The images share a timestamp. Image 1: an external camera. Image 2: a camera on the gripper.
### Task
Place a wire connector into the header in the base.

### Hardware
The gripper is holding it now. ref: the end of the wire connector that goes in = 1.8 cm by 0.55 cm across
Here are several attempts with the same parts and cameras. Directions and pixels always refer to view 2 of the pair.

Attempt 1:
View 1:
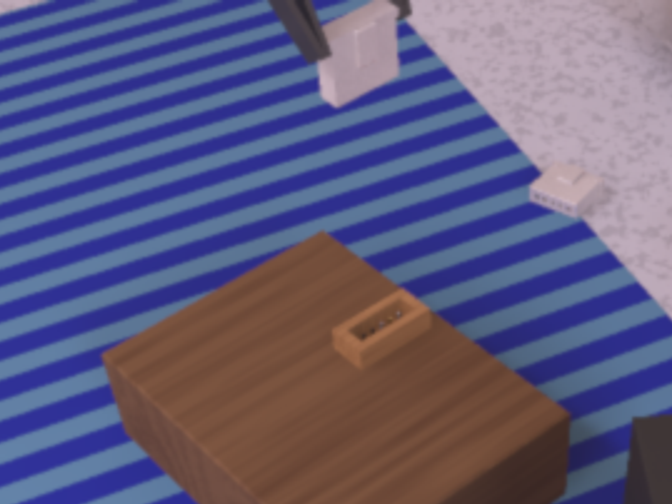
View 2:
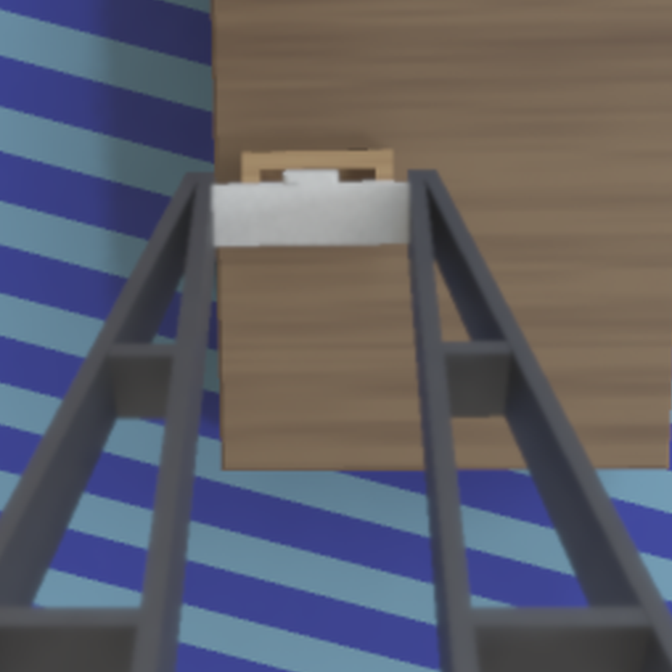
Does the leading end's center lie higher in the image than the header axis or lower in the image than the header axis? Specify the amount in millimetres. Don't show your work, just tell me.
0 mm
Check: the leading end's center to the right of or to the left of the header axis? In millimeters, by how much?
0 mm
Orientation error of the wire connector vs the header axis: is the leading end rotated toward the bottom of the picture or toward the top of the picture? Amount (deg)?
0.0 degrees
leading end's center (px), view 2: (312, 207)
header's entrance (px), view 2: (317, 188)
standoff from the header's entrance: 68 mm

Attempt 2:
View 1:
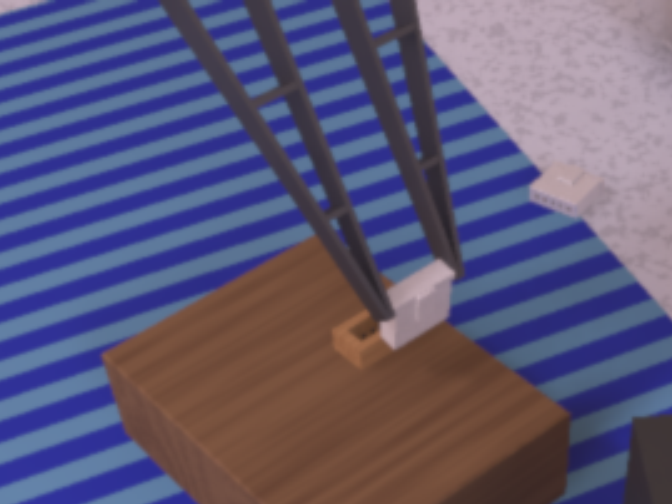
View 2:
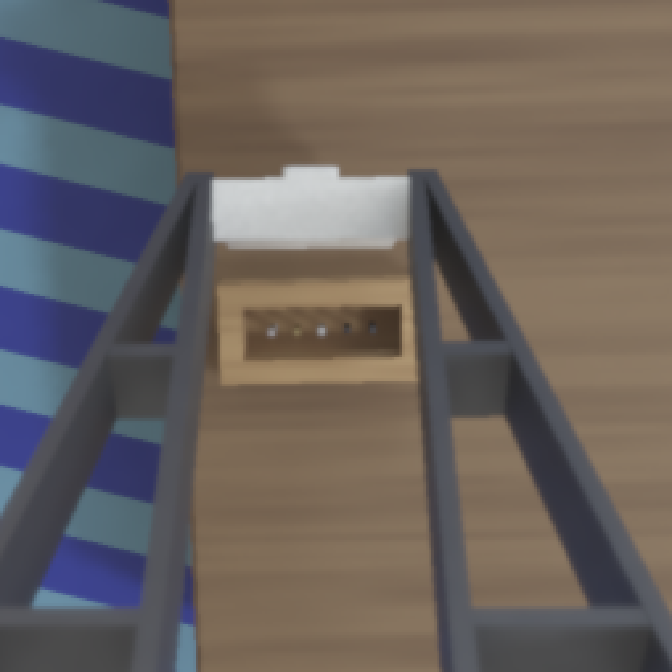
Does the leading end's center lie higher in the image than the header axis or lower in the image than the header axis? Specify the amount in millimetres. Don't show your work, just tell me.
13 mm higher
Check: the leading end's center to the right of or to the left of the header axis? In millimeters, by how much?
1 mm left
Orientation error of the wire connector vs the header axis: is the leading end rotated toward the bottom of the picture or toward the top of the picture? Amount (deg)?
8.4 degrees down
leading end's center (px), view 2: (309, 223)
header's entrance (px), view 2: (322, 333)
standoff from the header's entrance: 5 mm
